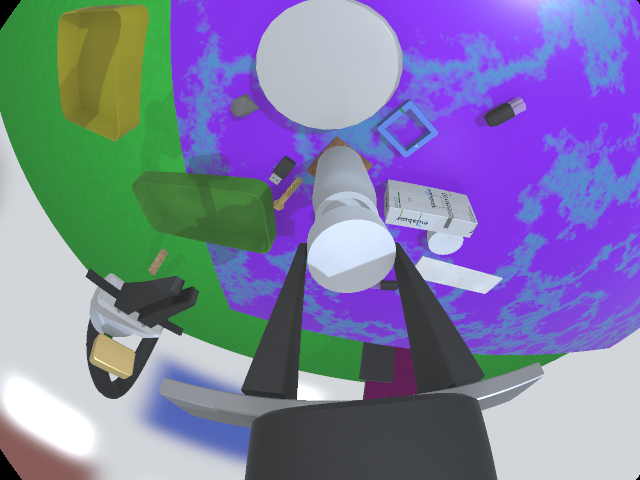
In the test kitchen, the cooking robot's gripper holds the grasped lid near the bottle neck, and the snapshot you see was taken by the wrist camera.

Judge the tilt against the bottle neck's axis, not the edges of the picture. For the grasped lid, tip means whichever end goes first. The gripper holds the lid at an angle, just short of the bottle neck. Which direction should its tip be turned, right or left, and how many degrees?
Right, 6 degrees

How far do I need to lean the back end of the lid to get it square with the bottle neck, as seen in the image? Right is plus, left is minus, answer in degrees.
-6°

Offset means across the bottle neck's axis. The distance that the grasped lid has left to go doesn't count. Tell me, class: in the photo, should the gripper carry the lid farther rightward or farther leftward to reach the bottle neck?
It should carry it farther rightward.

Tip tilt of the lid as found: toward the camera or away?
As found, the tip is tilted 3° away from the camera.

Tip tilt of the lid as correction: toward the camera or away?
As correction, the tip should be tilted 3° toward the camera.

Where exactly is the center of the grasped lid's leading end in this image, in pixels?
[347, 242]

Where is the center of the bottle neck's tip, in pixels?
[347, 221]

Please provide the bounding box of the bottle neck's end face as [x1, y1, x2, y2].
[315, 193, 377, 246]

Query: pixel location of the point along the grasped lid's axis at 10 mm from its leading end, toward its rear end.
[350, 253]

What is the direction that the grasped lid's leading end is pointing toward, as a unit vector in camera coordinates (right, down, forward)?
[-0.09, -0.52, 0.85]

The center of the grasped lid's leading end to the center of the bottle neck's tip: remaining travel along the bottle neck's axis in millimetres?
20.9 mm

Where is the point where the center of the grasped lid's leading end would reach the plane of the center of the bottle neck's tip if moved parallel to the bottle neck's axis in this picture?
[345, 223]
